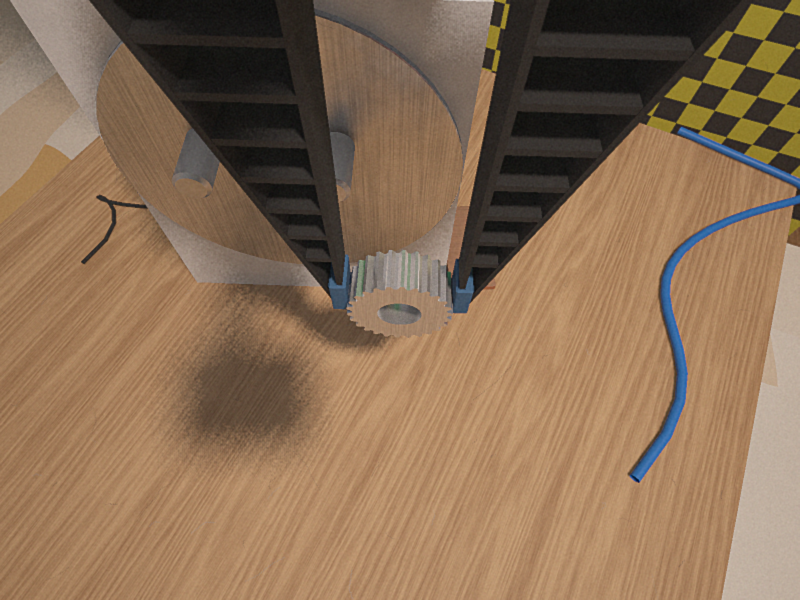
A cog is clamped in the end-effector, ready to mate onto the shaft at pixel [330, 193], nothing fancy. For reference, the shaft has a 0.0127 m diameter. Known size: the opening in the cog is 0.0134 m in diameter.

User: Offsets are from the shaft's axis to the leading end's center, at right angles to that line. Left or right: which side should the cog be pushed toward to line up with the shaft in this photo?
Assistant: left
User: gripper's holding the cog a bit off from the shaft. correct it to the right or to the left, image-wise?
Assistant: to the left
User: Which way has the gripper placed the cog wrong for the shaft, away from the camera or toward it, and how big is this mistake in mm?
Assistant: Away from the camera, 5.9 mm.
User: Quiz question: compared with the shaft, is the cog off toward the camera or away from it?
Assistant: Away from it
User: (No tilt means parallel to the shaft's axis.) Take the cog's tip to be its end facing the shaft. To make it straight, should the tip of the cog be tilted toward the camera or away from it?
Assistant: The tip should be tilted 2° toward the camera.
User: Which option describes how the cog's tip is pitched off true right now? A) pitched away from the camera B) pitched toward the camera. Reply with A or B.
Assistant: A
